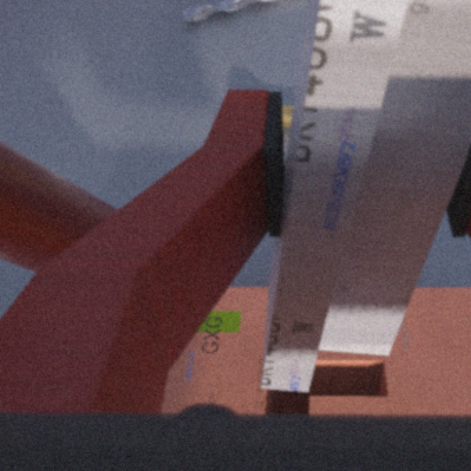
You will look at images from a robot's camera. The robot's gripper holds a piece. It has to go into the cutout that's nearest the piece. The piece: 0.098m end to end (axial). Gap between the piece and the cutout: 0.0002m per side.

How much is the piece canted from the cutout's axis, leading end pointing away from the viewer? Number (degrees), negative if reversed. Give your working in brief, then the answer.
If it were straight, the piece would be seen about 32° from end-on
It's seen about 34° from end-on
Its tail end leans 34 - 32 = 2° away from the viewer, so its leading end points toward the viewer
Answer: -2
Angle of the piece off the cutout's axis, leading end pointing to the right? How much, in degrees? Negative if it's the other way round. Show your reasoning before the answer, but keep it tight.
Leading end at x=325, y=336
50 mm back along its center line: x=369, y=168
If it were straight, that would be at x=330, y=168
The difference has a component of 39.6 px to the right
At about 6.0 px/mm, that's 39.6 / 6.0 = 6.6 mm
Its tail end leans asin(6.6 / 50) = 8° that way, so its leading end points to the left
Answer: -8
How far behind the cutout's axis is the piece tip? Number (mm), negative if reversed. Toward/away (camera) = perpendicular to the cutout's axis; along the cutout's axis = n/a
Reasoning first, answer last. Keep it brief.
Leading end at x=325, y=336, cutout at x=326, y=378
Gap along the axis ≈ 10.5 mm
Pushed straight in, it lands at x=324, y=362
Its miss has a component of 15.9 px away from the viewer
Scale that way ≈ 4.1 px/mm
Offset = 15.9 / 4.1 = 3.9 mm
Answer: 3.9
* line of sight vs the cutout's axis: 28°
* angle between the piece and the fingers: 91°
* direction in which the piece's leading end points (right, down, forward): [-0.13, 0.78, 0.61]
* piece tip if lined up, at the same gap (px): x=327, y=352
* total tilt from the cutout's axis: 8°
